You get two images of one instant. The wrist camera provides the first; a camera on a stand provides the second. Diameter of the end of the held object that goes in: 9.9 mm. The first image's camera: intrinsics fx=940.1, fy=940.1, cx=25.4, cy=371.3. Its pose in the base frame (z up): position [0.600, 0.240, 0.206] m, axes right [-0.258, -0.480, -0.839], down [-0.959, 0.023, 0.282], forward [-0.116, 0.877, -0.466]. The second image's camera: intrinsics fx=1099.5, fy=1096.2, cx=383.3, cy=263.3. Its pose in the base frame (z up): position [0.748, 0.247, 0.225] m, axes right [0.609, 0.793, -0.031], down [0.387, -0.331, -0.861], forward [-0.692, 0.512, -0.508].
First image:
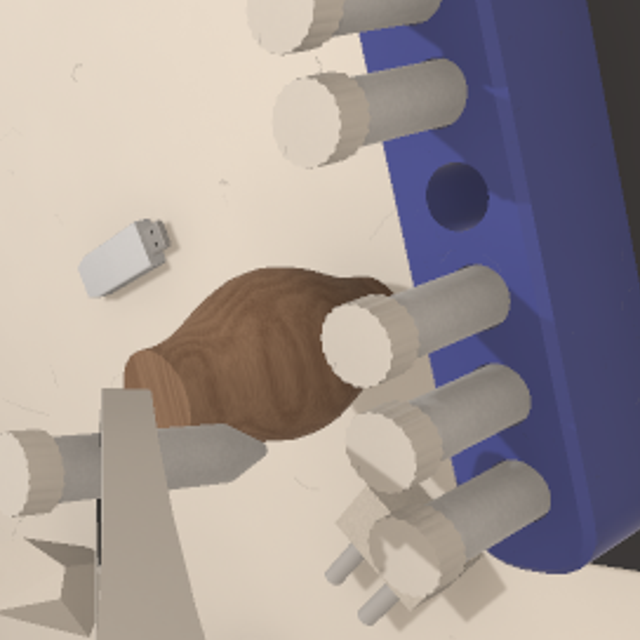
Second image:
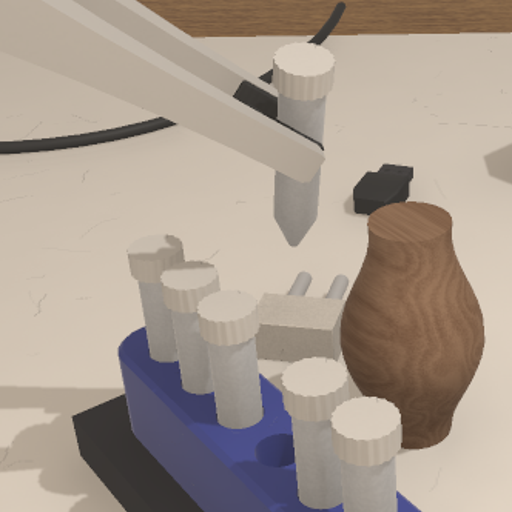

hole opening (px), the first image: [456, 197]
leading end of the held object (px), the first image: [262, 449]
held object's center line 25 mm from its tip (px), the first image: [145, 460]
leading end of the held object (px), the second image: [293, 243]
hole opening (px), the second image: [279, 450]
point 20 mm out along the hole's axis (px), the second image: [271, 372]
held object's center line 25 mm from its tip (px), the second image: [298, 157]
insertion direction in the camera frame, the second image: [0.03, 0.86, 0.51]
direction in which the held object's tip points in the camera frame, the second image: [-0.10, 0.72, 0.68]
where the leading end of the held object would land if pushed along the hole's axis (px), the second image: [301, 331]
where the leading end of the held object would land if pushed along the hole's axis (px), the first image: [359, 406]

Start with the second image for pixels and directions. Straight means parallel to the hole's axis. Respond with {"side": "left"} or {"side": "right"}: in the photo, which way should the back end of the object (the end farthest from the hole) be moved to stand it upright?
{"side": "left"}

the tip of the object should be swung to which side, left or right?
right

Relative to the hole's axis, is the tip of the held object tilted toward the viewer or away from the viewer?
away

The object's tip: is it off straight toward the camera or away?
Away, by 14°.

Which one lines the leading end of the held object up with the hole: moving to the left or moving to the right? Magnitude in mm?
7.1 mm left

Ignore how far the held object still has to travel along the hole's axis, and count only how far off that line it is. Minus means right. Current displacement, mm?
-7.1 mm

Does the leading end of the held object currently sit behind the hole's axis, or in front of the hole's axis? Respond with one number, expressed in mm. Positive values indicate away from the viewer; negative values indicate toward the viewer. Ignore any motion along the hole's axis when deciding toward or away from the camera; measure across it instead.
43.2

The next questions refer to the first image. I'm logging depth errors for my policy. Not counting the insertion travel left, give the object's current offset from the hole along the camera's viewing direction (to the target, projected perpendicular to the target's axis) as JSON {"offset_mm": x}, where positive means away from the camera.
{"offset_mm": 34.8}
